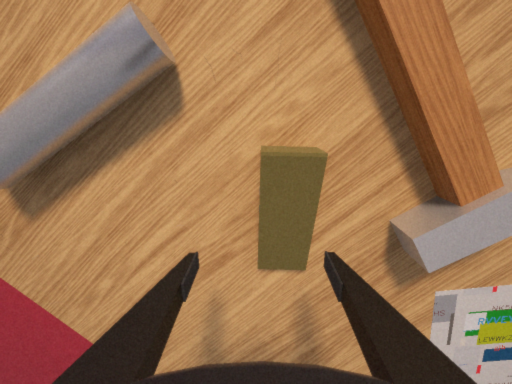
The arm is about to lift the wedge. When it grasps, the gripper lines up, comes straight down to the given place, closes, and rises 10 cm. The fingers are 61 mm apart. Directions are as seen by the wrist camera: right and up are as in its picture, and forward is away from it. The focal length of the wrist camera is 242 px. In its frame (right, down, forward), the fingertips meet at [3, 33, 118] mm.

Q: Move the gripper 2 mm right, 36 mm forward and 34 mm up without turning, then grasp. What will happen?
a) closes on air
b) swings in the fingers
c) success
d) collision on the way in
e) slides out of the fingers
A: d

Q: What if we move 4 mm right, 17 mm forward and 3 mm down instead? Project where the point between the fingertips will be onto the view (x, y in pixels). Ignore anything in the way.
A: [267, 255]

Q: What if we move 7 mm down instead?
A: [261, 273]

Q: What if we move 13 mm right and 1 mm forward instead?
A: [286, 258]

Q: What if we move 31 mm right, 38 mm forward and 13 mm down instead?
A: [307, 262]

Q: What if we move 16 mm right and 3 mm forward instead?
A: [294, 257]

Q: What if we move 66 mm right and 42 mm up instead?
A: [396, 172]

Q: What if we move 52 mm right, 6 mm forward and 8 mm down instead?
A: [362, 270]
